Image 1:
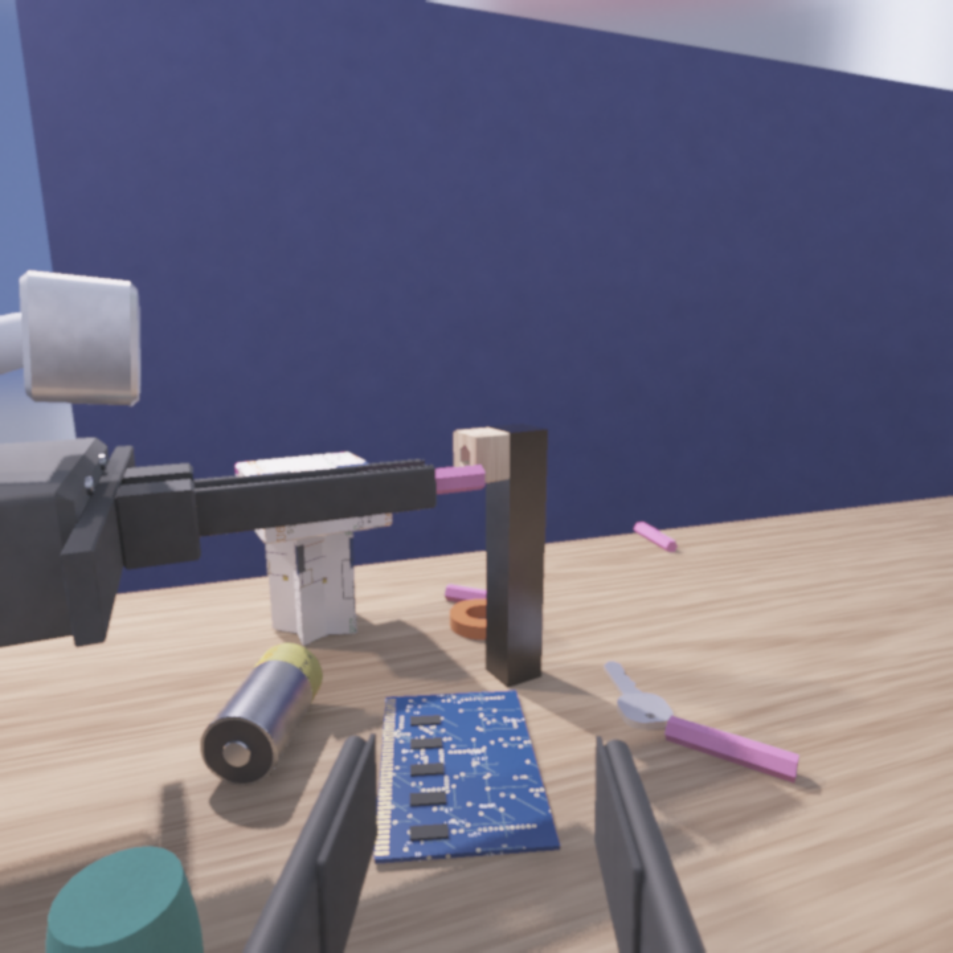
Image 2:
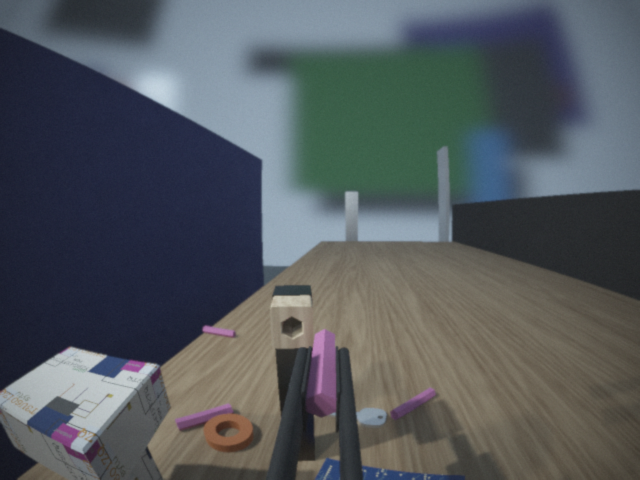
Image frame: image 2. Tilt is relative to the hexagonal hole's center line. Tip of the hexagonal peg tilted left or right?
Right
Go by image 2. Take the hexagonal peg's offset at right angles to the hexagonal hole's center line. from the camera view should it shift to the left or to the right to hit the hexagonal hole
to the left
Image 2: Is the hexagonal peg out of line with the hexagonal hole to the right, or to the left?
right
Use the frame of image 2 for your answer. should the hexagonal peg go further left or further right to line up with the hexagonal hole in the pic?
further left
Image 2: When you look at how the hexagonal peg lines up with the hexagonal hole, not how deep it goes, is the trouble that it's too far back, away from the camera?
Yes
